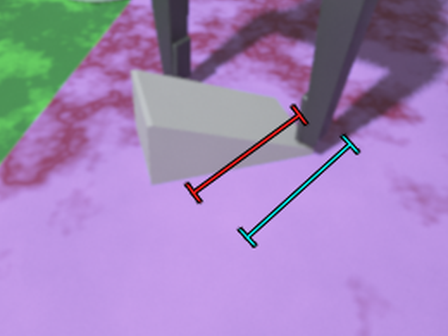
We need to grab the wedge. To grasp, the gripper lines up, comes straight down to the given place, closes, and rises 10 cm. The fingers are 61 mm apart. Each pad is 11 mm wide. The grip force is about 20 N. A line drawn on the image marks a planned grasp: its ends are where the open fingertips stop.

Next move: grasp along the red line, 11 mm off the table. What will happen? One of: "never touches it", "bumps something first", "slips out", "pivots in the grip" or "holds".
slips out
